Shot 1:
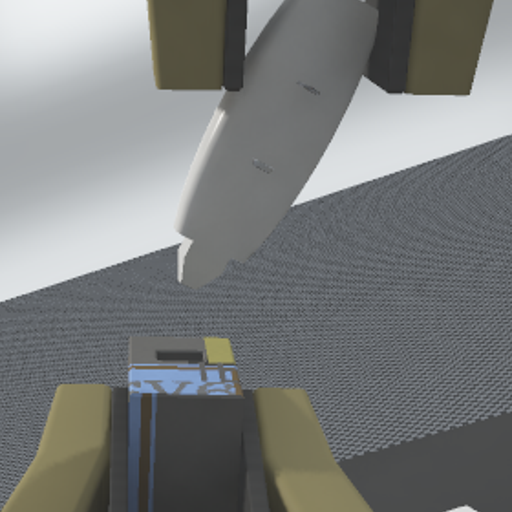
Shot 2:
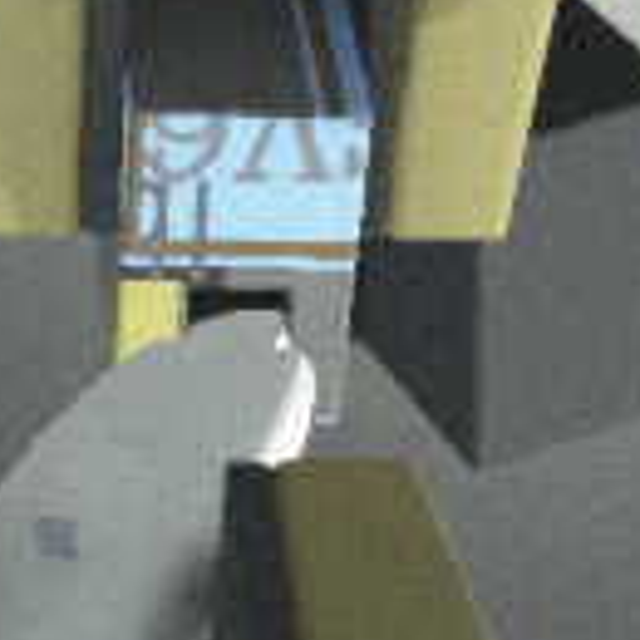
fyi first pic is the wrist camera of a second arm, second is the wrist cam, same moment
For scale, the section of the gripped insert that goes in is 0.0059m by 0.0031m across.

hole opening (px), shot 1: (180, 355)
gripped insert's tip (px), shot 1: (187, 285)
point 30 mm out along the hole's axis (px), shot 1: (189, 147)
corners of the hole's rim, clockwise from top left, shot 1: (156, 350), (202, 351), (204, 360), (157, 359)
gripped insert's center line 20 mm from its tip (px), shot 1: (260, 150)
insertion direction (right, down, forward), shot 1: [-0.02, 0.92, 0.38]
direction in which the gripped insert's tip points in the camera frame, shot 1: [-0.45, 0.84, 0.31]
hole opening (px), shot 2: (238, 315)
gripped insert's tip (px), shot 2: (264, 318)
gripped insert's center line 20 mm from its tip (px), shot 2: (138, 499)
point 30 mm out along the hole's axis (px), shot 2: (281, 590)
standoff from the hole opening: 13 mm
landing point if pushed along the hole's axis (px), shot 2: (245, 211)
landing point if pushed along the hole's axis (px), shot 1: (183, 375)

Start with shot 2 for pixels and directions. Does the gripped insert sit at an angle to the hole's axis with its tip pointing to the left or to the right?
right

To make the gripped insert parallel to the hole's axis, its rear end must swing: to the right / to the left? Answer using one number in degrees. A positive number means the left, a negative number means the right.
-26

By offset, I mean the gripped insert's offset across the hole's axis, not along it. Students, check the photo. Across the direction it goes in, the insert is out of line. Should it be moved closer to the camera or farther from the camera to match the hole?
Farther

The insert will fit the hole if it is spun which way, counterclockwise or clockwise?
clockwise

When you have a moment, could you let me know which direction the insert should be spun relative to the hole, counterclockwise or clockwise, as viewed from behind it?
Clockwise

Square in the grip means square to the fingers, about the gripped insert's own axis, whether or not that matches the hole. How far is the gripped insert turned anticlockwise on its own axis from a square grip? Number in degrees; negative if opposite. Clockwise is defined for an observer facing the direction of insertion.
14

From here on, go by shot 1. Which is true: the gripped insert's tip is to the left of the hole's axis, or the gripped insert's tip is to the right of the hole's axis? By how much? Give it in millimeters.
1 mm right
